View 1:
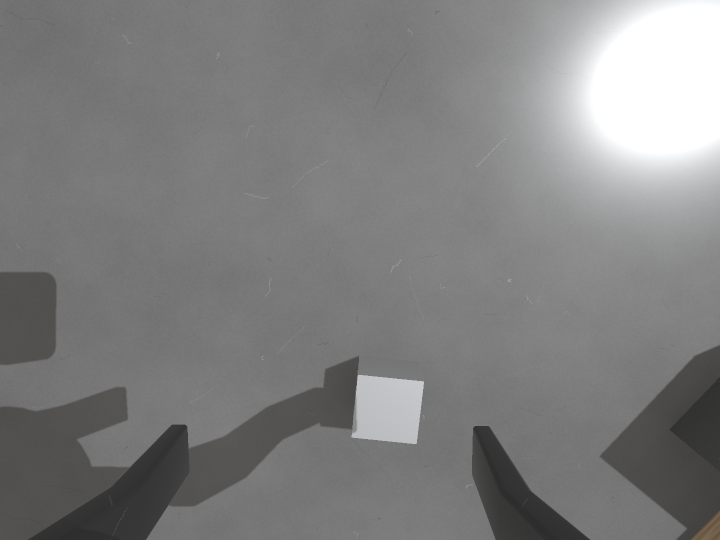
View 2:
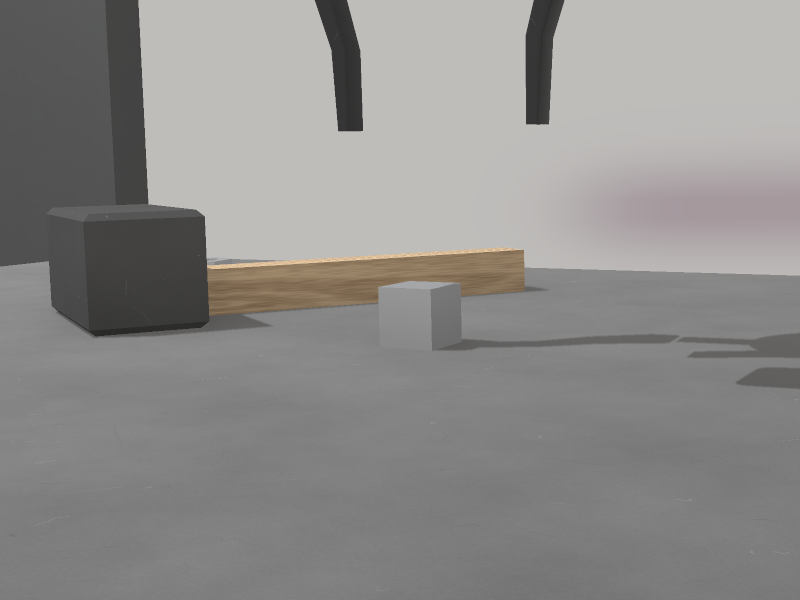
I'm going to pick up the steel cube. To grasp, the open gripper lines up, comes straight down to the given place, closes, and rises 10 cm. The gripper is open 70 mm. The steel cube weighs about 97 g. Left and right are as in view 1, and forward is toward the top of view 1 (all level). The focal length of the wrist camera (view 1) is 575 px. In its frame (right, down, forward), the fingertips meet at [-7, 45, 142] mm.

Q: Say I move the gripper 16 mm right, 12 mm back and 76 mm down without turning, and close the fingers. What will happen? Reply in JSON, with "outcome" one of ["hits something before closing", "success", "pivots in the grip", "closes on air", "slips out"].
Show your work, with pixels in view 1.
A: Open fingertips: [294, 390] and [479, 391]
Their height above the table: 6 mm
Way in: clear.
The fingers overlap it by 17 mm from their tips.
Width at the pads: 24 mm
Once gripped, the pads press on it about 5° from head-on.
Weight: about 97 g
Center of mass: [386, 397], 1 mm horizontally from the middle of where it's gripped
The pads can hold that.
Answer: {"outcome": "success"}
